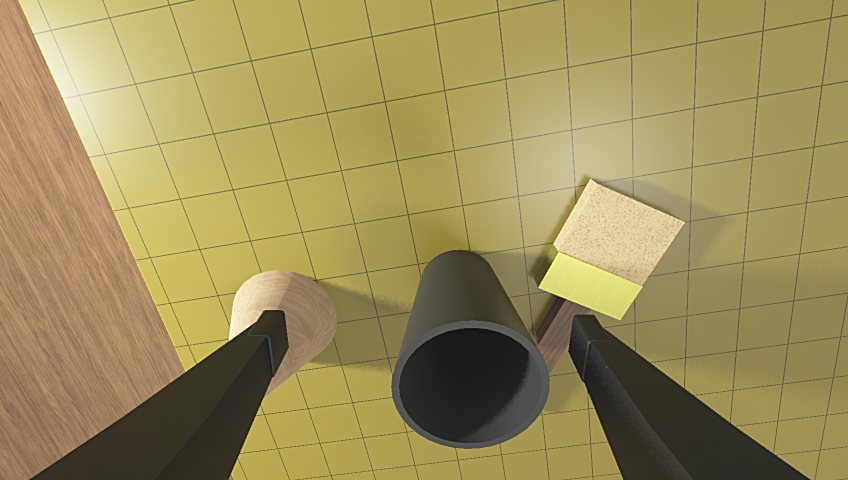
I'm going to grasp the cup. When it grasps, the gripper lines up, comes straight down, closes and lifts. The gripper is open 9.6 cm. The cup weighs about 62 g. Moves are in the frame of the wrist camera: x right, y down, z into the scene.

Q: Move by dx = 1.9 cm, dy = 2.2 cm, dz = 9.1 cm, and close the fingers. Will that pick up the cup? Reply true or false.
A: true

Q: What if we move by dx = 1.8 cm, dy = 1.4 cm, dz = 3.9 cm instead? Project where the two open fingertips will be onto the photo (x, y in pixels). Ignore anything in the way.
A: (356, 344) and (582, 348)

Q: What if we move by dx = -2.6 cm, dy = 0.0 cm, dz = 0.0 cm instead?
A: (211, 329) and (494, 333)
